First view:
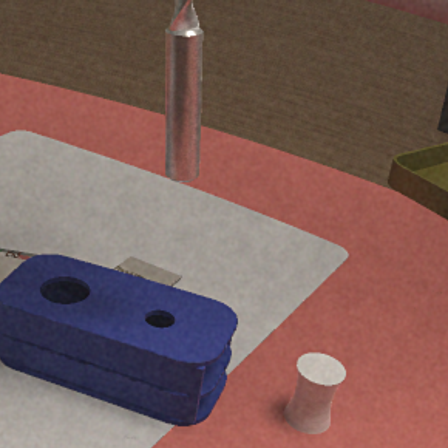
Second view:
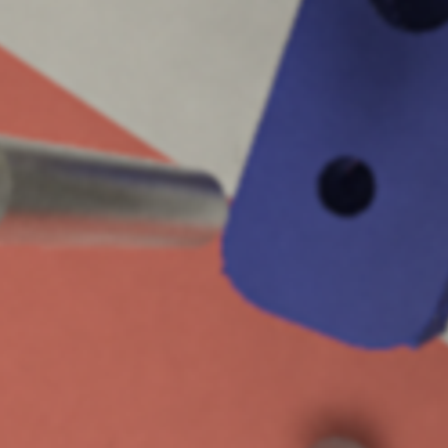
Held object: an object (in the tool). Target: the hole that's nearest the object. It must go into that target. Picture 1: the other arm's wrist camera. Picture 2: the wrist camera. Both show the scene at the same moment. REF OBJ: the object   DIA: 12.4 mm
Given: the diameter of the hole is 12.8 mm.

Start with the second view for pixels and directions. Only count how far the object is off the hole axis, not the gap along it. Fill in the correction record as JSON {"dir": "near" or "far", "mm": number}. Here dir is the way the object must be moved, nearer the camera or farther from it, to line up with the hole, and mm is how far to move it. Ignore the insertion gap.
{"dir": "near", "mm": 3.2}
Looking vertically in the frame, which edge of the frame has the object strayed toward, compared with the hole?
The bottom edge
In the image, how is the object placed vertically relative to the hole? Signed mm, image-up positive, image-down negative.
-2.2 mm
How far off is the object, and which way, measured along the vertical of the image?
2.2 mm toward the bottom
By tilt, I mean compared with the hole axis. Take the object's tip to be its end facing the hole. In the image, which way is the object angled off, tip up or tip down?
Tip down
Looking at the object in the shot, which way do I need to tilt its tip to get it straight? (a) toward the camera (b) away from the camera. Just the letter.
b
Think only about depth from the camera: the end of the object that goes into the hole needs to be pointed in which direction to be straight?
Away from the camera
